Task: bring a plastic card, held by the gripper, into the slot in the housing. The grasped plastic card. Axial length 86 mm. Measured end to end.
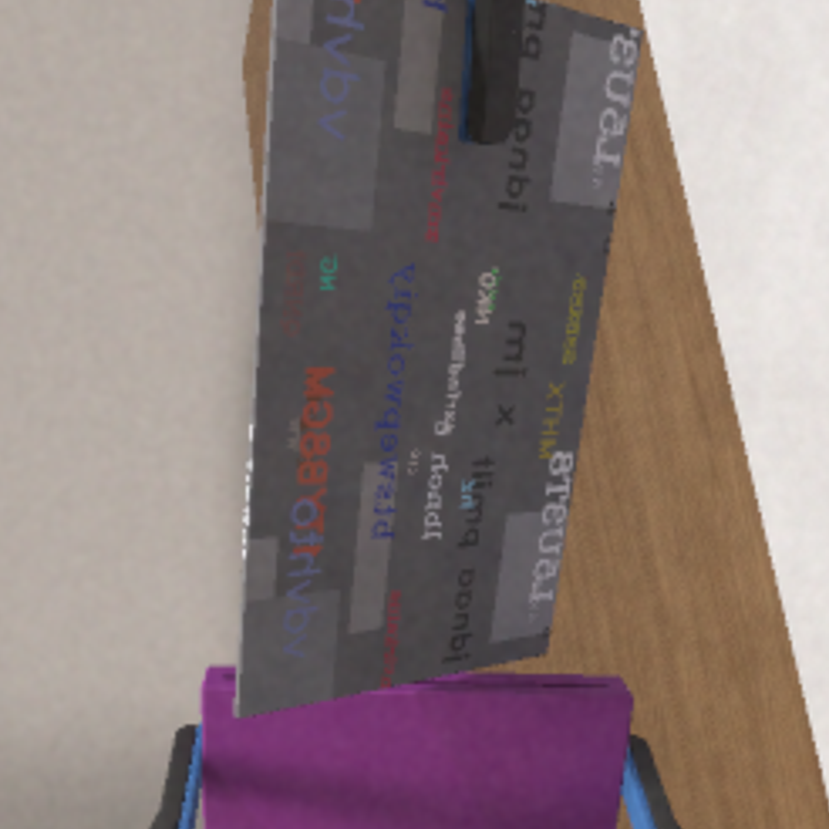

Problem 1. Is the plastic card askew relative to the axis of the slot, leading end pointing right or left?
Left
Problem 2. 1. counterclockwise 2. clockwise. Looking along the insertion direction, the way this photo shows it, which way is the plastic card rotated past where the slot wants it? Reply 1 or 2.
1
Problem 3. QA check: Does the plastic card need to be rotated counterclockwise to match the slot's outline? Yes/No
No
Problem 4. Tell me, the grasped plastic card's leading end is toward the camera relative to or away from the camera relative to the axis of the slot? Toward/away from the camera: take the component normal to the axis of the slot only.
Toward
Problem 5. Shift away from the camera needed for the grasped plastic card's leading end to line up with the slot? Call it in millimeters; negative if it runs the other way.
4.5
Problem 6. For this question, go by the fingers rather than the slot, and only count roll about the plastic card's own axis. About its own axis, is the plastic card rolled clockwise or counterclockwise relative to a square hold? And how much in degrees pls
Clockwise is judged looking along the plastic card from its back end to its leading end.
0°
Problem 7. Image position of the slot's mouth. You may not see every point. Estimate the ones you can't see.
(417, 680)
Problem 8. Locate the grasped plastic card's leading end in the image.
(406, 682)
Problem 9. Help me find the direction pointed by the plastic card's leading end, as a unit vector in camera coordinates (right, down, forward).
[-0.09, 0.94, 0.32]
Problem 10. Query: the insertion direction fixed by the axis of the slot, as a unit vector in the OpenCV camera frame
[-0.04, 0.94, 0.34]
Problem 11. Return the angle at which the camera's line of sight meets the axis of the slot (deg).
66
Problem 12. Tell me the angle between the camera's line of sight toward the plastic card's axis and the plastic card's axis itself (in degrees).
67
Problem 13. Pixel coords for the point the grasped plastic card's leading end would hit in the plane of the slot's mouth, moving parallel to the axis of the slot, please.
(406, 693)
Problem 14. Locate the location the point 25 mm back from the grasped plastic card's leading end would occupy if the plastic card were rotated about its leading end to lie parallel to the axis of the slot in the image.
(416, 508)
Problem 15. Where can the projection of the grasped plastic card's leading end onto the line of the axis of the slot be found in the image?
(418, 670)
